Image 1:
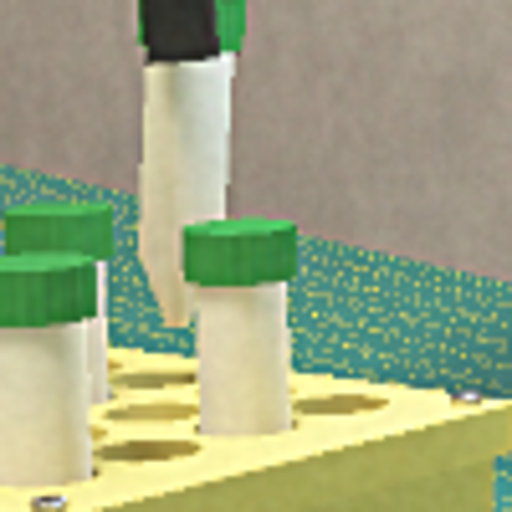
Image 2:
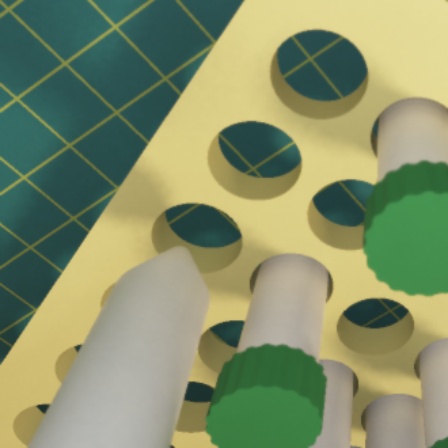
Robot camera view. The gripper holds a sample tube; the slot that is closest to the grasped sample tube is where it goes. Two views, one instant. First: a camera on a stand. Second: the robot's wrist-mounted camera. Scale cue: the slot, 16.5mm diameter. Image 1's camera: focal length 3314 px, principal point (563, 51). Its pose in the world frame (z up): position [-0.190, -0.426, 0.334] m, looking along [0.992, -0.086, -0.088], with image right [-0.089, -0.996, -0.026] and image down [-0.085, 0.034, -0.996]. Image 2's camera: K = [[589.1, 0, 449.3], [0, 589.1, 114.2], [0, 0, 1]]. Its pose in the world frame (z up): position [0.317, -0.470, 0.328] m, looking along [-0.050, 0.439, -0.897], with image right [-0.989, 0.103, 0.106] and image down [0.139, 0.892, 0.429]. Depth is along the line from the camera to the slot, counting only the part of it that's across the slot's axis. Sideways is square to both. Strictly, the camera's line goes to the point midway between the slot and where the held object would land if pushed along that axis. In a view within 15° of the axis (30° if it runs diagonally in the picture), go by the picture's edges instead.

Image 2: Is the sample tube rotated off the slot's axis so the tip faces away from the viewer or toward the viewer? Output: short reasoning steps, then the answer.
Tip at (179, 254)
30 mm back along its center line: (126, 386)
If it were straight, that would be at (107, 405)
The difference has a component of 21.6 px toward the viewer
At about 5.63 px/mm, that's 21.6 / 5.63 = 3.8 mm
Its back end leans asin(3.8 / 30) = 7° that way, so its tip points away from the viewer
Answer: Away
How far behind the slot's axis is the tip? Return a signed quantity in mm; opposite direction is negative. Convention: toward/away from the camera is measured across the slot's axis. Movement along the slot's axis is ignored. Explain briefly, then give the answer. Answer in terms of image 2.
Image 2: tip at (179, 254), slot at (197, 239)
Image 1: tip at (177, 325), slot at (158, 379)
Let g be the gap along the axis, d the offset away from image 2's camera, and s the offset to the right in image 2
s ≈ -1.7 mm
In image 2 it looks 3.4 mm out along the axis: 0.64 g + 0.77 d + 0.01 s = 3.4
In image 1 it looks 8.7 mm out along the axis: 0.98 g + 0.11 d - 0.14 s = 8.7
Solving: g = 9.0 mm, d = -3.0 mm
Answer: -3.0
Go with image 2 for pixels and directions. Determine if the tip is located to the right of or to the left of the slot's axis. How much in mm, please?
1.7 mm left
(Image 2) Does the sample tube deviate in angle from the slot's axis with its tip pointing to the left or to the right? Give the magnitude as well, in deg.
2° left
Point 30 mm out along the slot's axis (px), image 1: (151, 201)
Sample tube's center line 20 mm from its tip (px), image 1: (182, 209)
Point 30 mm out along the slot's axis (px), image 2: (139, 368)
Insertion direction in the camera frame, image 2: [-0.11, -0.43, 0.90]
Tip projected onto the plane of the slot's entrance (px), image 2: (194, 224)
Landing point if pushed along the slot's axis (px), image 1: (179, 378)
